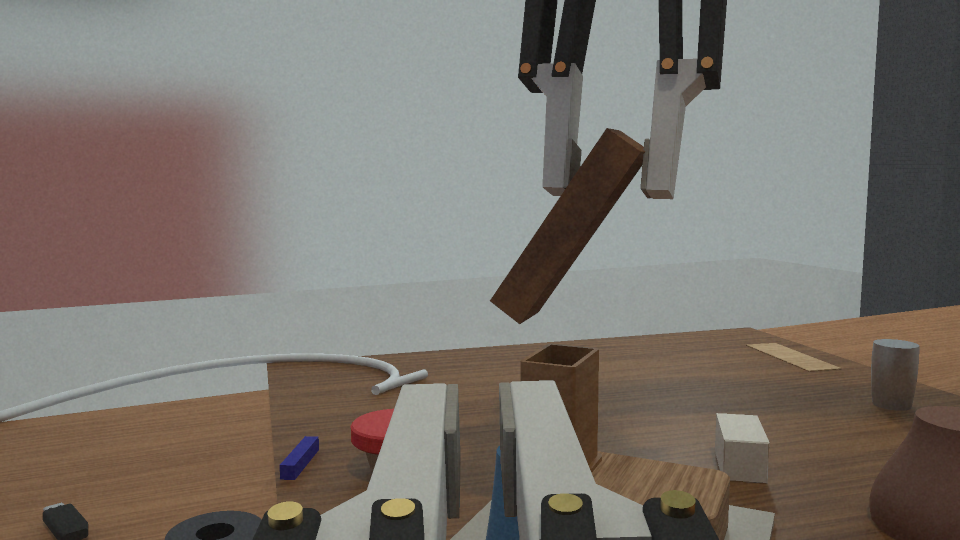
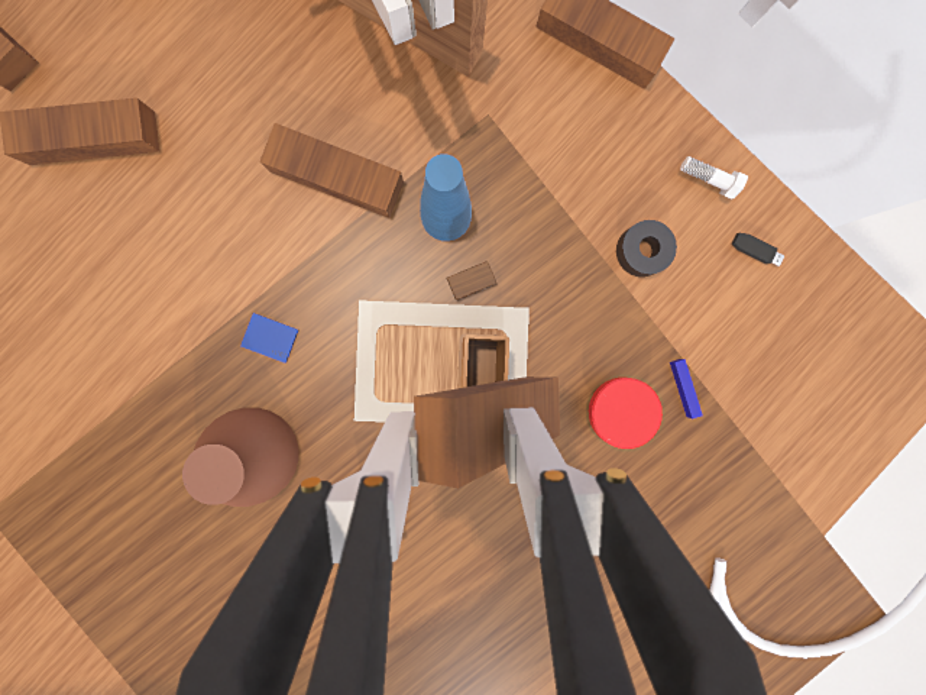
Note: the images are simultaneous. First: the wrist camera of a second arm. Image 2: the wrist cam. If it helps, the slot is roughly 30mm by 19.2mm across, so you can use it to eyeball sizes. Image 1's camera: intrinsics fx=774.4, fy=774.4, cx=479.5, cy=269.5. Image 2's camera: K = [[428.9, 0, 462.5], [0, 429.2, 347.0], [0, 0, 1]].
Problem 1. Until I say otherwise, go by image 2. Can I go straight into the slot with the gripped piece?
Not yet. Tilt the gripped piece's back end 34° to the right, pivoting on its tip. Turn it 4° clockwise, as seen from its back end. Move the gripped piece 26.2 mm to the left and 17.0 mm toward the top of the picture. Then push it straight in.
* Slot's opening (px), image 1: (560, 354)
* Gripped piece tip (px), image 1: (514, 307)
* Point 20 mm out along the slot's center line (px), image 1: (561, 306)
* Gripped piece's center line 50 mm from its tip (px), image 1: (579, 213)
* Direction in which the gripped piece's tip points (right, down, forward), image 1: [-0.52, 0.79, 0.31]
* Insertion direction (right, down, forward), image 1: [0.01, 0.99, 0.14]
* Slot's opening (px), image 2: (486, 368)
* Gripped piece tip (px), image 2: (543, 405)
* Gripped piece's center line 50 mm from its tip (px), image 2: (492, 422)
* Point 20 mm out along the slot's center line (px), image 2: (489, 370)
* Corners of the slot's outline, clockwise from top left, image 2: (468, 338), (505, 339), (503, 398), (466, 396)
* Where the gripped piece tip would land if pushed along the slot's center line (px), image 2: (537, 401)
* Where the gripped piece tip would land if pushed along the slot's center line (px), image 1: (514, 340)
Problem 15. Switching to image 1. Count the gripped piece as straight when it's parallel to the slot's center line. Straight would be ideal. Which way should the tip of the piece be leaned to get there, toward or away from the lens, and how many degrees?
Toward the lens, 11°
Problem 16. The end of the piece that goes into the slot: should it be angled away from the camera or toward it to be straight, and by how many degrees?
Toward the camera, 11°
